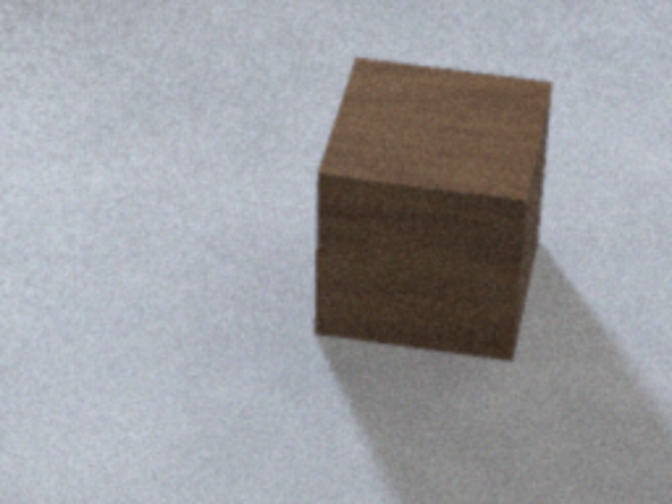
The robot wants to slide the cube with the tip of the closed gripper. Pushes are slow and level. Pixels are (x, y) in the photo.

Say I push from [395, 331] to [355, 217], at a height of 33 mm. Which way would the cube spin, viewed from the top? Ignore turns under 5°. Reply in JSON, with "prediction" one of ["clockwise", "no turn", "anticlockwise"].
{"prediction": "clockwise"}
